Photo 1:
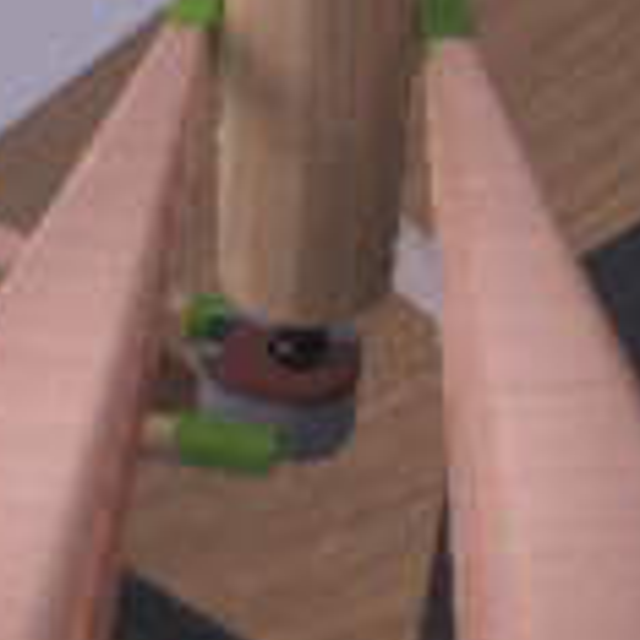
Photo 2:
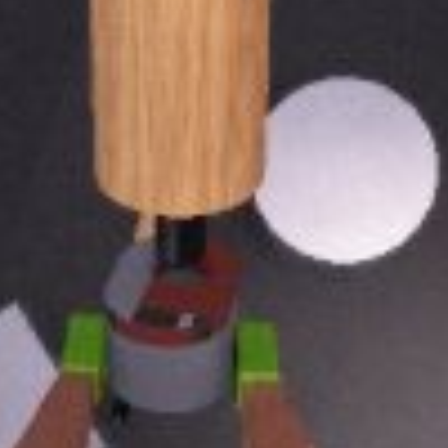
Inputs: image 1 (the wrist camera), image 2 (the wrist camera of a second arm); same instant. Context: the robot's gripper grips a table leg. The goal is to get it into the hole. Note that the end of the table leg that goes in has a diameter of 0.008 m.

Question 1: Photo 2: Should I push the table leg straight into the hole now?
Yes. It's lined up and straight, so push it straight in.
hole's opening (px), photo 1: [301, 350]
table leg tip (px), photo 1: [302, 340]
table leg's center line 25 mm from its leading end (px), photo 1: [309, 221]
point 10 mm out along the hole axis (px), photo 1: [304, 305]
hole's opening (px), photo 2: [180, 266]
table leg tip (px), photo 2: [180, 255]
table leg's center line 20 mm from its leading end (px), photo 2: [180, 145]
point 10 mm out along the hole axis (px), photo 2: [180, 214]
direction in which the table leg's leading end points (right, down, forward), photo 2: [0.01, 0.92, 0.40]
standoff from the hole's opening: 2.2 mm
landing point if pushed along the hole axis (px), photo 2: [180, 266]
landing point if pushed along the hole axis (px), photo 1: [302, 350]
